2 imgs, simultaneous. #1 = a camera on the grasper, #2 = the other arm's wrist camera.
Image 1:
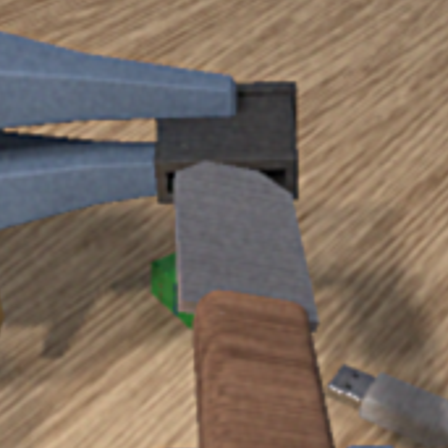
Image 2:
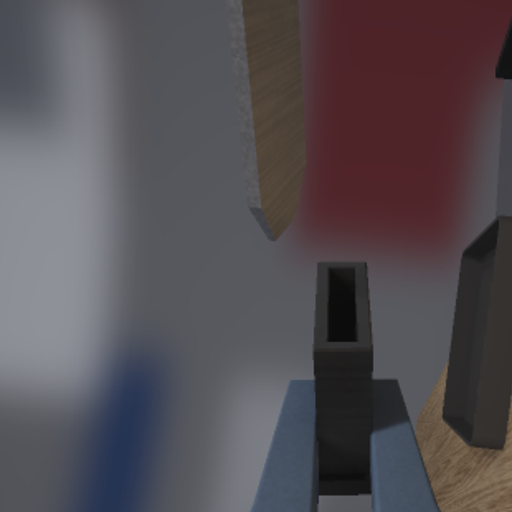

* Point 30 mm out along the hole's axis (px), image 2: x=340, y=135
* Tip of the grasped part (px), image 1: x=231, y=168
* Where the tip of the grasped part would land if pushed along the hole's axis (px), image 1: x=230, y=136
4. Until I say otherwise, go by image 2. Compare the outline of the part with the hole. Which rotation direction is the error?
Clockwise
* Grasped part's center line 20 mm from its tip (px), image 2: x=273, y=104
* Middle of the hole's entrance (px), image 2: x=342, y=300
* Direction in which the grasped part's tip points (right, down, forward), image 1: [-0.11, -0.68, 0.73]
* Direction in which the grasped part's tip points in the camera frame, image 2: [-0.01, 0.80, 0.60]
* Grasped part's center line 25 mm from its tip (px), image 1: x=239, y=235
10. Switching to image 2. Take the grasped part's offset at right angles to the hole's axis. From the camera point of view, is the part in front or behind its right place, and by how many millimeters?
Behind, 2 mm
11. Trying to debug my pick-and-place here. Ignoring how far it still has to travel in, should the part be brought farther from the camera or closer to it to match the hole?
Closer
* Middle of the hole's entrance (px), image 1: x=227, y=182
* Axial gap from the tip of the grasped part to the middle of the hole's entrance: 14 mm
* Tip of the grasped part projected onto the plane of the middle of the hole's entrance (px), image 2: x=288, y=298
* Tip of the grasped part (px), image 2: x=282, y=228
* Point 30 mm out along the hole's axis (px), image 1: x=228, y=258
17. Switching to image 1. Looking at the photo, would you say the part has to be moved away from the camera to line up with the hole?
Yes
